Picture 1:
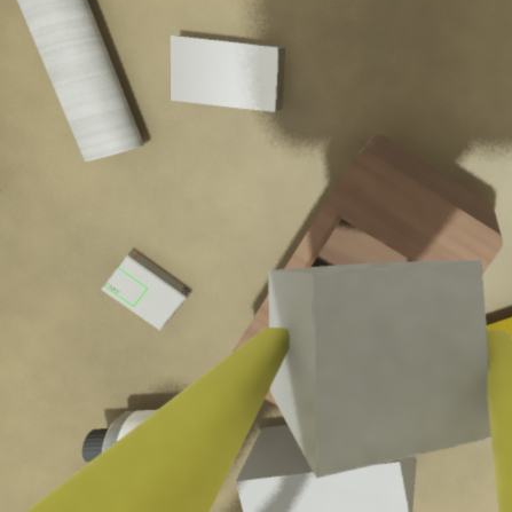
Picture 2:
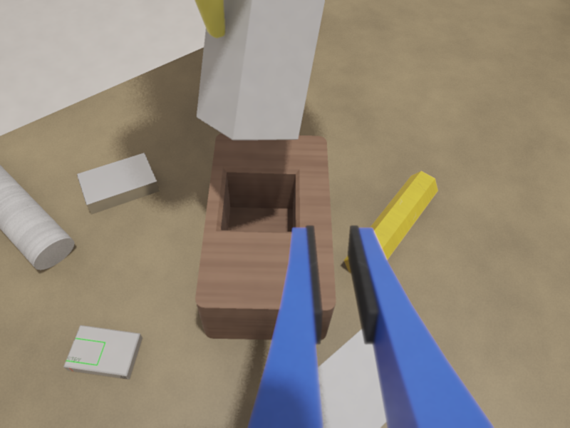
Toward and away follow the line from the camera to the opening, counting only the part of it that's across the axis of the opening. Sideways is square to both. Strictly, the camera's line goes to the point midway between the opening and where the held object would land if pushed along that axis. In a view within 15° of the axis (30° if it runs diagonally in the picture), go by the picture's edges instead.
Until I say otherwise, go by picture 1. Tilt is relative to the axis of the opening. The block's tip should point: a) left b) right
b
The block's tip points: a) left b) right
a
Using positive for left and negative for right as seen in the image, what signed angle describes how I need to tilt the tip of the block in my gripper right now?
-14°
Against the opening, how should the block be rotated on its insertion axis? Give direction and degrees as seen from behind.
Clockwise 32°
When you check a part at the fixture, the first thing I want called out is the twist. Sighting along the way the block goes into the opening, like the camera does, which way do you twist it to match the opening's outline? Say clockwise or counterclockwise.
clockwise
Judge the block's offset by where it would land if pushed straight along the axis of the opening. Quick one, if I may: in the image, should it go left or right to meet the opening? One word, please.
right
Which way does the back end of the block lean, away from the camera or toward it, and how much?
Toward the camera, 30 degrees.
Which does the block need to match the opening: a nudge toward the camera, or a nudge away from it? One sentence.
It needs a nudge away from the camera.
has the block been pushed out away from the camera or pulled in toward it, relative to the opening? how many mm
pulled in toward the camera, 7 mm
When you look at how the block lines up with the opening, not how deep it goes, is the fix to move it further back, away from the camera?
Yes
